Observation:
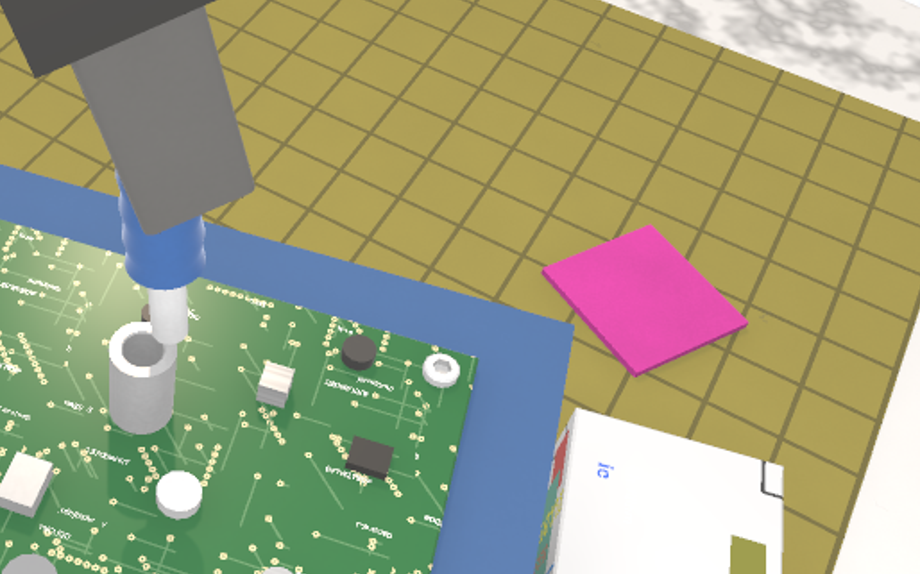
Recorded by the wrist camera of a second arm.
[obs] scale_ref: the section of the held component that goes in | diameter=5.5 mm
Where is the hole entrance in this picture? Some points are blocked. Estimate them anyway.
(143, 348)
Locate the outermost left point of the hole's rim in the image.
(122, 347)
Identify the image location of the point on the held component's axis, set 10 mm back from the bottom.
(166, 284)
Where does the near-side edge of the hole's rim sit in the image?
(142, 365)
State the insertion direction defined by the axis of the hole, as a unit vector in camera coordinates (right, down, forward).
[-0.02, 0.62, 0.78]
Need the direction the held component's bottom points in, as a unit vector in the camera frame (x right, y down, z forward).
[0.06, 0.69, 0.72]
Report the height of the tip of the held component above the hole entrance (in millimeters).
1.7
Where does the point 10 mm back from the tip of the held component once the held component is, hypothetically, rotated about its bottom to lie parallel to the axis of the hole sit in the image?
(172, 288)
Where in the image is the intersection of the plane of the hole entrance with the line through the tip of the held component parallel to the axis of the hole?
(169, 338)
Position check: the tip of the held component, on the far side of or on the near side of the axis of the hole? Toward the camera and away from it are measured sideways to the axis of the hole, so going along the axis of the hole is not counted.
Far side
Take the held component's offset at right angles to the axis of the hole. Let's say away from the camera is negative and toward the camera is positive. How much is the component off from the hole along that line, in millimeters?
-2.2 mm
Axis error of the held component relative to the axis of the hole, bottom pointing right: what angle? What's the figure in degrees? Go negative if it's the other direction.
5
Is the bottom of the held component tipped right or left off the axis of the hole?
Right
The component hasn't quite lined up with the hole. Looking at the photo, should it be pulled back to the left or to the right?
It should be pulled back to the left.
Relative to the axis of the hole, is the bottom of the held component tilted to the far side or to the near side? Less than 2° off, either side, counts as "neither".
Near side
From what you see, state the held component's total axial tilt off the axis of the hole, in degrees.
7
